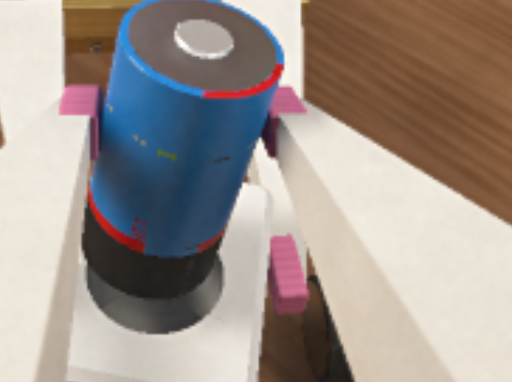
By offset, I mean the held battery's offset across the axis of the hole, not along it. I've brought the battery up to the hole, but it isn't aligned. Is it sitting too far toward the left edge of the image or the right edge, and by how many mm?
The left edge, 2 mm
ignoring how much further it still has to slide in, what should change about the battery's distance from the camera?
make it closer
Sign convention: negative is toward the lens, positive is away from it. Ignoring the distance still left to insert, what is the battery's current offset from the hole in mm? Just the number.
3
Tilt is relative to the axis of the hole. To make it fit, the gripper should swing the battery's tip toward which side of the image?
Right
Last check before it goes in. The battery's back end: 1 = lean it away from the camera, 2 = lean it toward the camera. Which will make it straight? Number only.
2
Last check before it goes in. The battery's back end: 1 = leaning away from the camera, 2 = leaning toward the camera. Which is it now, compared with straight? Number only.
1
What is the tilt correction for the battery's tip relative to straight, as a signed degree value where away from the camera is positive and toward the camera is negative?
+3°
